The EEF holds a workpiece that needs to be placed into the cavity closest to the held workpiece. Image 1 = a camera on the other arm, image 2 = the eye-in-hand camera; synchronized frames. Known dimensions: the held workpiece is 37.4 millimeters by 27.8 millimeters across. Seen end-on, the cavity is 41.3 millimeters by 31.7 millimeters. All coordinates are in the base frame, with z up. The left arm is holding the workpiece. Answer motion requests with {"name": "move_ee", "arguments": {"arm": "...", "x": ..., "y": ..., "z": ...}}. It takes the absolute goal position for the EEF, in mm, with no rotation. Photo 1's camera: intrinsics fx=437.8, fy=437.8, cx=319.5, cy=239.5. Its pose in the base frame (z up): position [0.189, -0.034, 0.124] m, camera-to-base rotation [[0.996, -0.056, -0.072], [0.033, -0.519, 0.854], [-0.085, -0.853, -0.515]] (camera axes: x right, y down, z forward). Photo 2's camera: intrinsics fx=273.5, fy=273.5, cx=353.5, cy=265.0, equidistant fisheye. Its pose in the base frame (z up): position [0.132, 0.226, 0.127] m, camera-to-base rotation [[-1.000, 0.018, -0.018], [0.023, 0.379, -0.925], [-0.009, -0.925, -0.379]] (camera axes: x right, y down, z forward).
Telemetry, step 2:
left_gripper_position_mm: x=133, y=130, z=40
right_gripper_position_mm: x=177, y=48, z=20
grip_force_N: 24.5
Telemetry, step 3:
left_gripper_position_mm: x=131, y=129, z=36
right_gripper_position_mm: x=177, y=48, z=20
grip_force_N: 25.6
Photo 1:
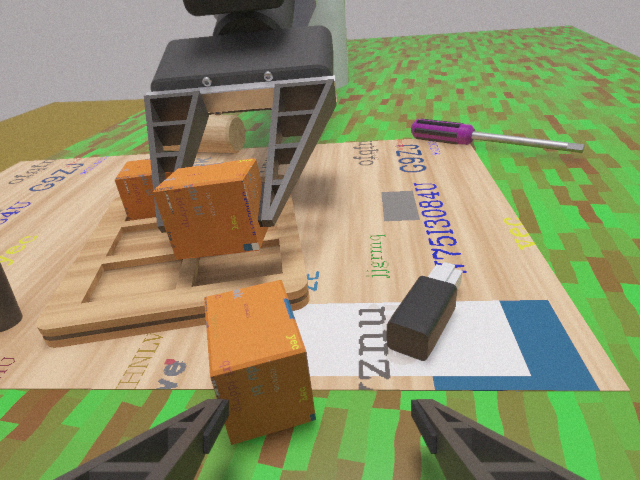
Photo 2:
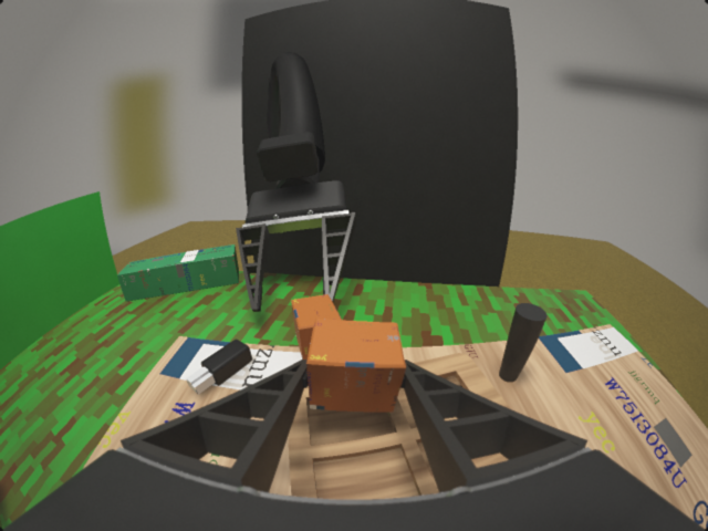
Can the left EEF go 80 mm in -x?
{"name": "move_ee", "arguments": {"arm": "left", "x": 51, "y": 129, "z": 36}}

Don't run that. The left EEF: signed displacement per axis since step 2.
x=-2, y=-1, z=-4

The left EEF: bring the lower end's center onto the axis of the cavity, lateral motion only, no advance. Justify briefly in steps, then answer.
Now at x=131, y=129, z=36
Move by x=2, y=5, z=0
x: 131 + 2 = 133
y: 129 + 5 = 134
z: 36 + 0 = 36
So: {"name": "move_ee", "arguments": {"arm": "left", "x": 133, "y": 134, "z": 36}}
